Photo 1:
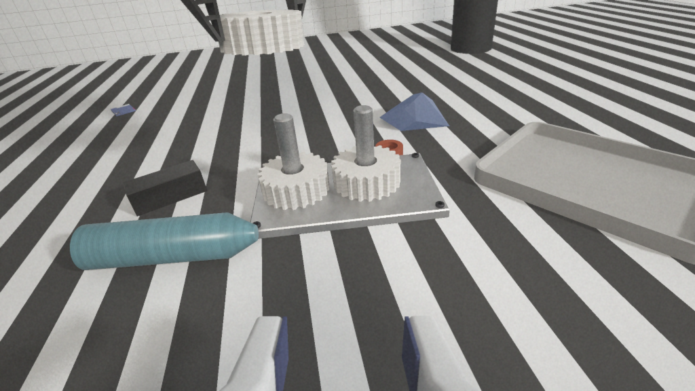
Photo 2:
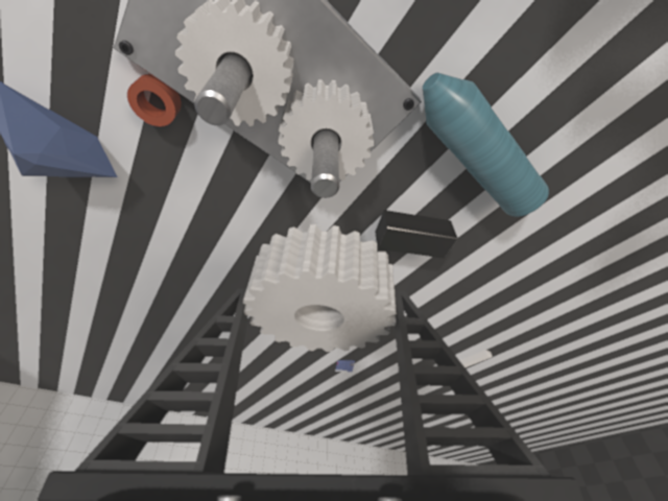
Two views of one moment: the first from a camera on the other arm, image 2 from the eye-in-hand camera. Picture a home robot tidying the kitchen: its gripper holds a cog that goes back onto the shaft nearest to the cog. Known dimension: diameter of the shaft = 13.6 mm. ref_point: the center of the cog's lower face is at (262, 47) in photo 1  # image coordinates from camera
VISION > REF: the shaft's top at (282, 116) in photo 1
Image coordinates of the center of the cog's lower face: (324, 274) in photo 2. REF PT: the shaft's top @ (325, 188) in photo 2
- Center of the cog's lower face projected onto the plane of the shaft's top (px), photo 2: (325, 202)
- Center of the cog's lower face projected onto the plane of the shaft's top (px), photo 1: (275, 113)
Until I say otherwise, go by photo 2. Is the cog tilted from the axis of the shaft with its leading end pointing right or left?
Right
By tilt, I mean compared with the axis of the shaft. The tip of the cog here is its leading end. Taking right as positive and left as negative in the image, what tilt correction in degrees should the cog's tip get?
-4°
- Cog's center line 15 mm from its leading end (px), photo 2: (320, 307)
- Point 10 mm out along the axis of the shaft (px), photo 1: (280, 102)
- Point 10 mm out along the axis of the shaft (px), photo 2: (324, 201)
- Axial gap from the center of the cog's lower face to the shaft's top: 45.0 mm
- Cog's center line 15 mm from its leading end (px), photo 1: (259, 21)
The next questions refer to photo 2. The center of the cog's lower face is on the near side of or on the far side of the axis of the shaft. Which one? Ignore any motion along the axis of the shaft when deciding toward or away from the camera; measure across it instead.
Far side
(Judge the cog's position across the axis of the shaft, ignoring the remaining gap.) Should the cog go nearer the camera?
Yes
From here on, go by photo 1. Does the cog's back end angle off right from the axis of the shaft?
Yes
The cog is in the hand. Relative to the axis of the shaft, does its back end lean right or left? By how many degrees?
Right, 3°
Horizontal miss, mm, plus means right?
-4.5 mm
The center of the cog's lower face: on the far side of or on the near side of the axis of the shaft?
Far side
